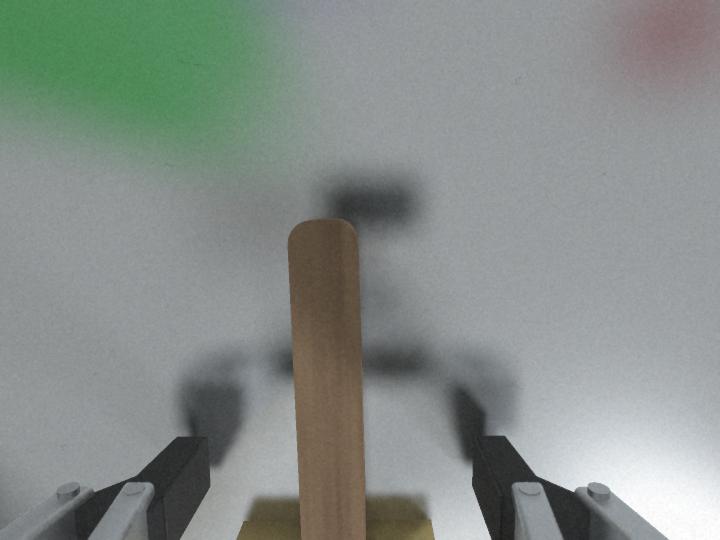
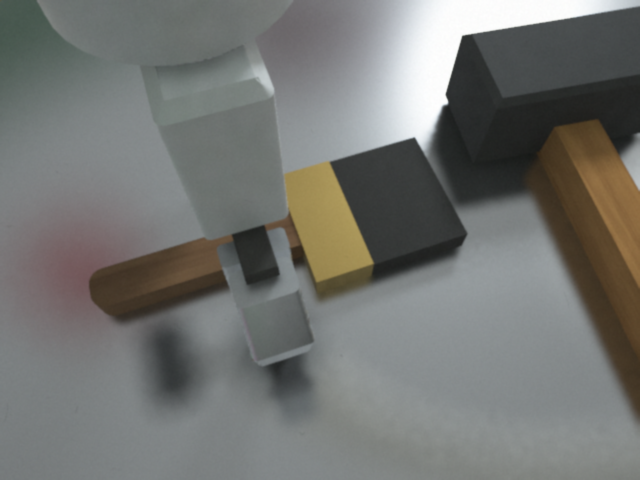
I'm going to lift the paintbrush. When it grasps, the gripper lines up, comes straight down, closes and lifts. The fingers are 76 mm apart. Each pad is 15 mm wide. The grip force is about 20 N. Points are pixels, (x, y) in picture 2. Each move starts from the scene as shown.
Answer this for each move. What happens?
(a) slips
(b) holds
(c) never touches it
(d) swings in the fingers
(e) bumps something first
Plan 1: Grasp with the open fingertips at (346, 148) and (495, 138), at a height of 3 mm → e
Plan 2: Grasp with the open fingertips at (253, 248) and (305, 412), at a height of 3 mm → e
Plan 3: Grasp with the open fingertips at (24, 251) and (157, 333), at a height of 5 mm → a
